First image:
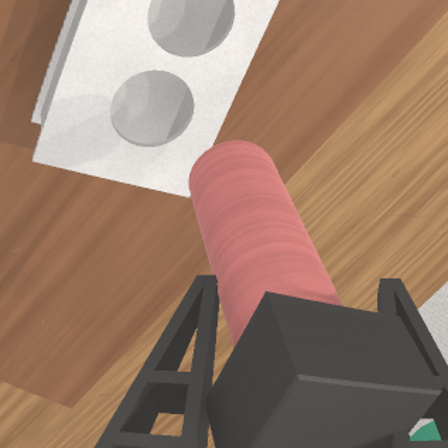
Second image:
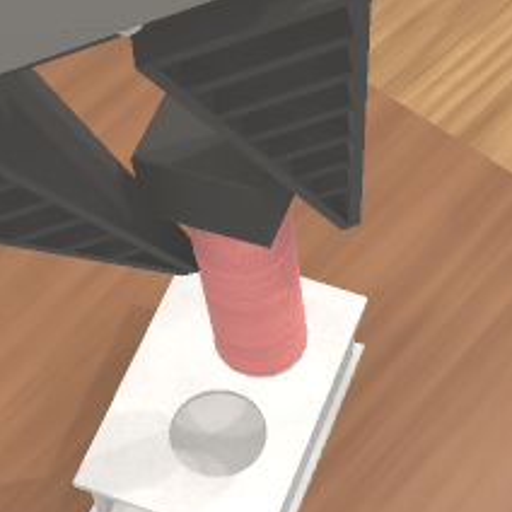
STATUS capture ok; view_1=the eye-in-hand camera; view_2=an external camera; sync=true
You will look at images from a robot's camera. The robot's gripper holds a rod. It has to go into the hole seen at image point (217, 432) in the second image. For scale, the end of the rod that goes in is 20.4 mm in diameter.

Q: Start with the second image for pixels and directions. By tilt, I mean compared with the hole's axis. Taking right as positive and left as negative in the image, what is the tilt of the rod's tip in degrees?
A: 4°
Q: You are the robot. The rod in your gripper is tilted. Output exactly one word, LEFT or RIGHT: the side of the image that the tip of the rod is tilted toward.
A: RIGHT
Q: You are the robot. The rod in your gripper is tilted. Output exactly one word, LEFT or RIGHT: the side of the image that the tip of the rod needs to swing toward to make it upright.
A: LEFT
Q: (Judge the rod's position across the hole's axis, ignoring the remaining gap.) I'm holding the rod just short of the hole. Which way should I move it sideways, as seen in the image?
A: Left.
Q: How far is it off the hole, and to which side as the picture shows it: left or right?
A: 12 mm to the right
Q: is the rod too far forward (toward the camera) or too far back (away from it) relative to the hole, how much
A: too far back, 1 mm
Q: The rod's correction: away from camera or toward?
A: Toward the camera.
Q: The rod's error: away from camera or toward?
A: Away from the camera.
